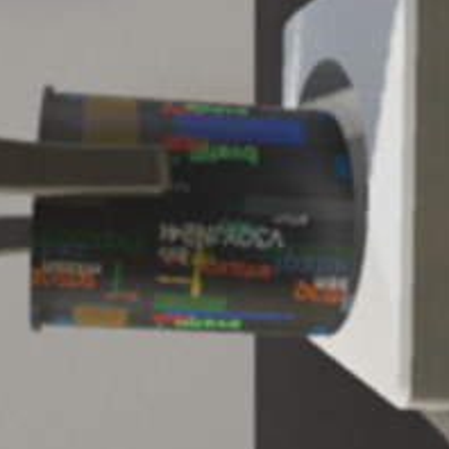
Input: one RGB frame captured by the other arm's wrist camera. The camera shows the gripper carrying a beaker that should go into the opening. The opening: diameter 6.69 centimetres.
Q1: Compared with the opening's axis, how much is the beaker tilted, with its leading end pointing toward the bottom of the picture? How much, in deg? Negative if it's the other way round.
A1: 2

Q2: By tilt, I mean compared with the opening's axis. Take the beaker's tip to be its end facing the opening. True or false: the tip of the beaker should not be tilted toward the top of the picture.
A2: False

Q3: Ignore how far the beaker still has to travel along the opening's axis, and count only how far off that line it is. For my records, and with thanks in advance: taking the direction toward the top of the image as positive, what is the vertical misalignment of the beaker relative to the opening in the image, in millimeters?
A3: -6 mm

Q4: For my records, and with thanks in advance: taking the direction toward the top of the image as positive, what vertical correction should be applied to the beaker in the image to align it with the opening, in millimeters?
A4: +6 mm

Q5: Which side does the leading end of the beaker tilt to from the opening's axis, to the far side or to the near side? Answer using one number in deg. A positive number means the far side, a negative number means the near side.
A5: 1
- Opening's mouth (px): [320, 197]
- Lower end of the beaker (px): [315, 222]
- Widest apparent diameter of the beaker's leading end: 227 px
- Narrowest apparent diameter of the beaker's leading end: 68 px
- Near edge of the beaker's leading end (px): [354, 225]
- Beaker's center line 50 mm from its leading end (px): [108, 211]
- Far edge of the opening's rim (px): [286, 198]
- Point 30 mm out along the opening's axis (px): [195, 195]
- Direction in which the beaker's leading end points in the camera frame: [1.00, 0.05, -0.07]
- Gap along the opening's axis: 1 mm
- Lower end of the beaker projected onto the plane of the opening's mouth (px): [321, 222]
